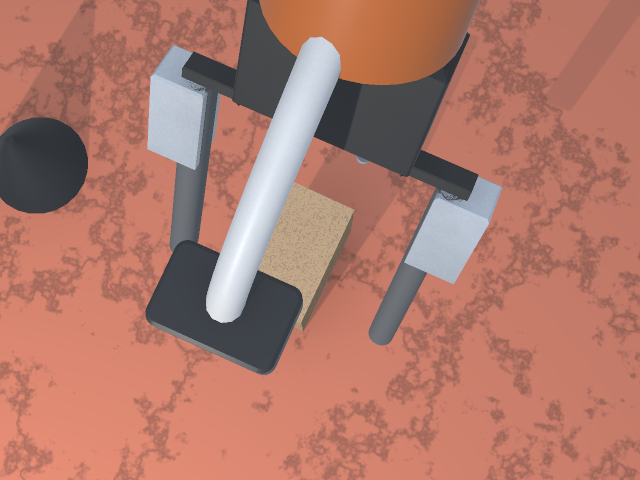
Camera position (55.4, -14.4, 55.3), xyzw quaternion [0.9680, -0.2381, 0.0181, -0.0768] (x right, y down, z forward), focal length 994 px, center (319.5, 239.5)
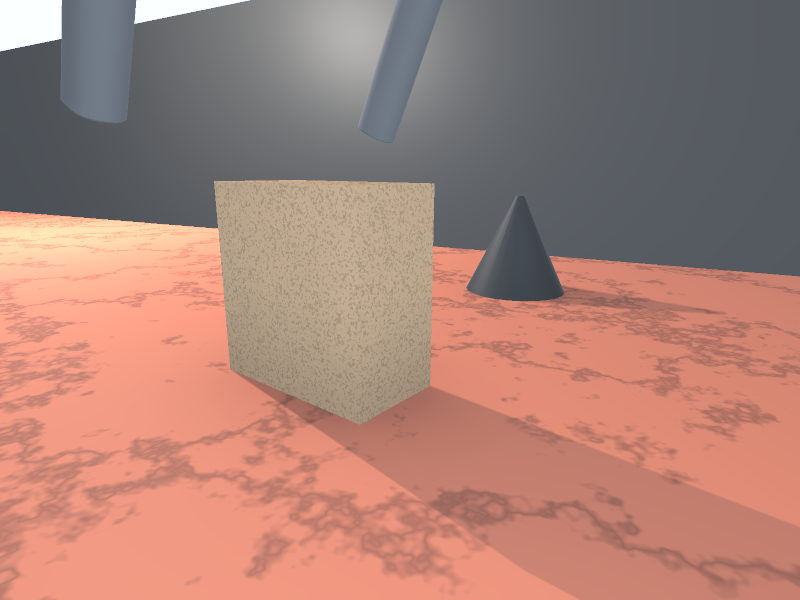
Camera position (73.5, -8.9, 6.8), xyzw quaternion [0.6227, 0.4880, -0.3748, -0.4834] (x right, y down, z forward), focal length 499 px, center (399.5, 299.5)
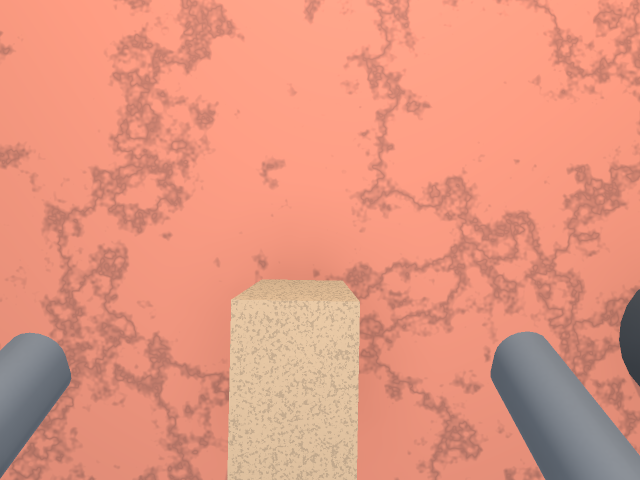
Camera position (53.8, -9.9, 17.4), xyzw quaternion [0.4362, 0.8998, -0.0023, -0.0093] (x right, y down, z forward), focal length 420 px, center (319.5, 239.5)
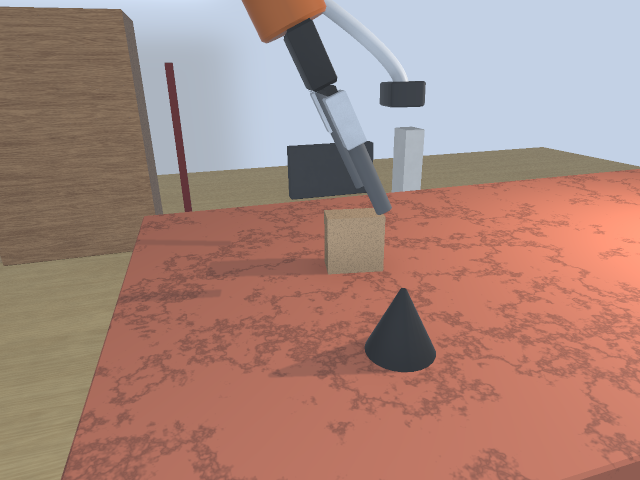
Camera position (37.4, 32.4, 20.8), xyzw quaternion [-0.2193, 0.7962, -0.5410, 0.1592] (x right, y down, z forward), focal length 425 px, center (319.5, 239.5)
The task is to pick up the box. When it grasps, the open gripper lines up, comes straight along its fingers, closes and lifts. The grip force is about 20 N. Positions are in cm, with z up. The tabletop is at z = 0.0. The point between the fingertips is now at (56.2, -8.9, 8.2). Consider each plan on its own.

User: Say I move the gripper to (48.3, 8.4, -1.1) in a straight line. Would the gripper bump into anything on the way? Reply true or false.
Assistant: true

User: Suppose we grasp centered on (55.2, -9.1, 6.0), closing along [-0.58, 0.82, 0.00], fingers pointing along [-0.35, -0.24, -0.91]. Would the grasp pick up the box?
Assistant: Yes

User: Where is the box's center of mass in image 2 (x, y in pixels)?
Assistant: (323, 284)

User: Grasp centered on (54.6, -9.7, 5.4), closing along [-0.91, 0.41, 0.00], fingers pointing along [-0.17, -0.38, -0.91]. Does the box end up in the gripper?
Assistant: No.

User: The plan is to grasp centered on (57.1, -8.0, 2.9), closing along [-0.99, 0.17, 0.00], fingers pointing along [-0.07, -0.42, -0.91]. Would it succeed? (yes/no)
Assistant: yes

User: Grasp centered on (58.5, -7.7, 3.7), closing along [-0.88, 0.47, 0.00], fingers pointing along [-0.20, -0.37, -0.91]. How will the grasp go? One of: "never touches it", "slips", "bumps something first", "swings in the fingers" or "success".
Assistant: success
